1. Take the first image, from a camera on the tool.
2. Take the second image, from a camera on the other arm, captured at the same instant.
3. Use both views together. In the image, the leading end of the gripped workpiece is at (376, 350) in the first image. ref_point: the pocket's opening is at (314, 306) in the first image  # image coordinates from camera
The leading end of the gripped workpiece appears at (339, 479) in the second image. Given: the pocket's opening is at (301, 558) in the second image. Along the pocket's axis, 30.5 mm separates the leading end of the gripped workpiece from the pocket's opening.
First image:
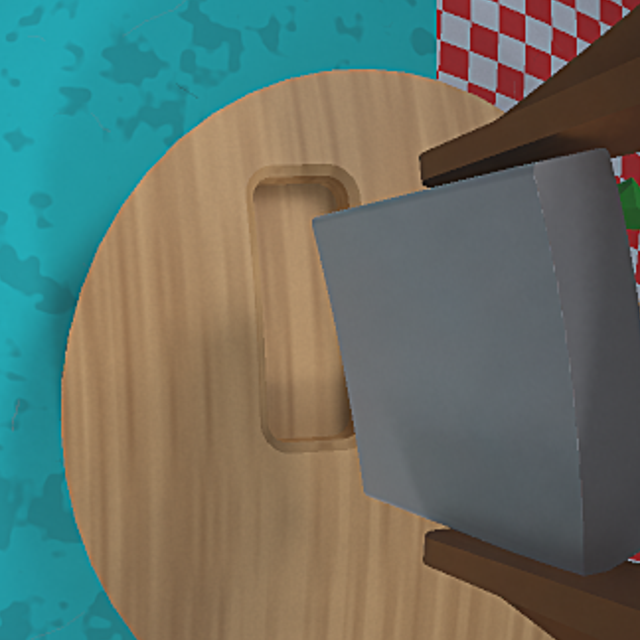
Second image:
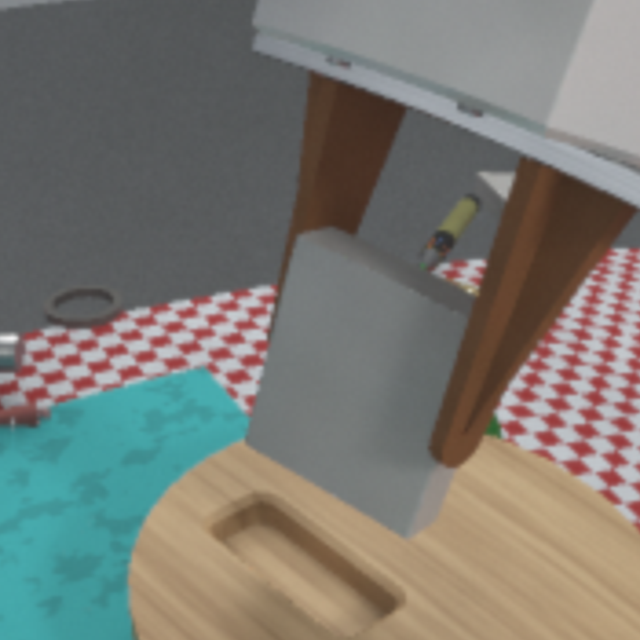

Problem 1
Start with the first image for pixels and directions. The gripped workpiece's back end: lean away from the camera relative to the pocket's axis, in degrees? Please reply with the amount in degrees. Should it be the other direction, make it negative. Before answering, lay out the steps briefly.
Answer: If it were straight, the gripped workpiece would be seen about 22° from end-on
It's seen about 33° from end-on
Its back end leans 33 - 22 = 11° farther from the camera, so its leading end points closer to the camera
Answer: 11
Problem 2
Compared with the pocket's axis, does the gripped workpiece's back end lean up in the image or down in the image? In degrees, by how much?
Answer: Down, 4°
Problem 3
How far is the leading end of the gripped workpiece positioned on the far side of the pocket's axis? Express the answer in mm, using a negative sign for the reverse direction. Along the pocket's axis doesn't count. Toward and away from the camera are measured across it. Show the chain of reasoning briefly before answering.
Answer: The first image: leading end at (376, 350), pocket at (314, 306)
The second image: leading end at (339, 479), pocket at (301, 558)
Let g be the gap along the axis, d the offset away from the first image's camera, and s the offset downward in the first image
s ≈ 9.1 mm
In the first image it looks 9.1 mm out along the axis: 0.31 g + 0.95 d - 0.08 s = 9.1
In the second image it looks 19.0 mm out along the axis: 0.75 g + 0.5 d - 0.43 s = 19.0
Solving: g = 30.2 mm, d = 0.5 mm
Answer: 0.5
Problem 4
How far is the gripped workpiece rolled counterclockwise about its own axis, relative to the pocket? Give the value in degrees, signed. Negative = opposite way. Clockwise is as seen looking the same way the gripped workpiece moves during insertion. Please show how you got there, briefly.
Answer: Across its leading end, its midline runs from (345, 209) to (397, 485)
Matched to the pocket, that would run from (368, 207) to (375, 490)
So it's rolled about 12° counterclockwise
Answer: 12
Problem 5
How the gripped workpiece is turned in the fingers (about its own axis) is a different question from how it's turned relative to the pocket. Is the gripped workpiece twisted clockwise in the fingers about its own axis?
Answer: No
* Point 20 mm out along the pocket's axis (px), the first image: (347, 299)
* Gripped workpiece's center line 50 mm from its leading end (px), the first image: (592, 365)
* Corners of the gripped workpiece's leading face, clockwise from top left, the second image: (242, 443), (277, 425), (438, 519), (407, 541)
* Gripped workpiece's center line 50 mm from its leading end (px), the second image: (401, 286)
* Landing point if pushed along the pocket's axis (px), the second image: (328, 576)
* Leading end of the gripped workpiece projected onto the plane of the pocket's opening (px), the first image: (321, 352)
